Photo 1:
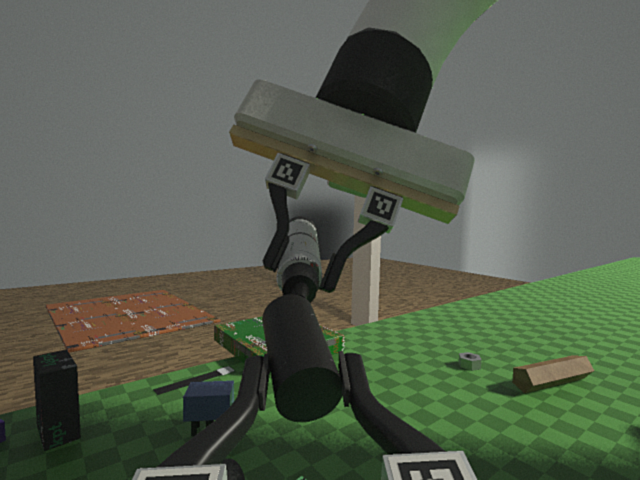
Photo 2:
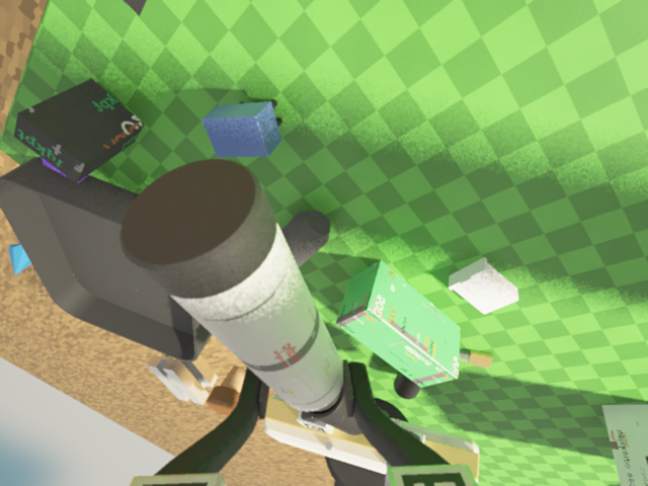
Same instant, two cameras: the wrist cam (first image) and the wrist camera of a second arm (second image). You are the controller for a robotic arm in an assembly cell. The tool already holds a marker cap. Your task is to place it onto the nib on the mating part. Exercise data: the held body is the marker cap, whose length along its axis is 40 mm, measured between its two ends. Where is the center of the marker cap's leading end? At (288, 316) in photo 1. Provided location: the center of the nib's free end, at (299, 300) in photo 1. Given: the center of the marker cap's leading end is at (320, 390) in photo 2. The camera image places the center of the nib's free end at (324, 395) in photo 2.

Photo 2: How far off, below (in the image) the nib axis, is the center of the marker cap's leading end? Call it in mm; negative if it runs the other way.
-4
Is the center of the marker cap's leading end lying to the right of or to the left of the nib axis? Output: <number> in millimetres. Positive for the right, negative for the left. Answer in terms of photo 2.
-3
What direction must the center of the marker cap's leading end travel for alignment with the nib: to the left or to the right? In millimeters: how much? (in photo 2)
right, 3 mm
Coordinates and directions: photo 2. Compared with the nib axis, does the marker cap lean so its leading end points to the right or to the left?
left
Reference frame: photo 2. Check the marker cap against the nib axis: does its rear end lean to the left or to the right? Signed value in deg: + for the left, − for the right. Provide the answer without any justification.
-11
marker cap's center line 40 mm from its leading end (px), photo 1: (310, 395)
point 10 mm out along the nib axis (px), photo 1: (299, 312)
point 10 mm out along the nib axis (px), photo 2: (330, 402)
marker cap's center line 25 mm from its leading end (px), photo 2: (343, 404)
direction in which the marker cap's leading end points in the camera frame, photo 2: [-0.37, -0.54, -0.76]
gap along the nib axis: 8 mm
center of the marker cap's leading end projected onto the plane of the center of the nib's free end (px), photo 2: (316, 384)
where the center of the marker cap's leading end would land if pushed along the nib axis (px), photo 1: (288, 307)
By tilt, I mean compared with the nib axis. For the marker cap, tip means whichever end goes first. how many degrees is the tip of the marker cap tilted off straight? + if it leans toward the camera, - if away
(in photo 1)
+4°
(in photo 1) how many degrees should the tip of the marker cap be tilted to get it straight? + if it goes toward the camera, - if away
-4°
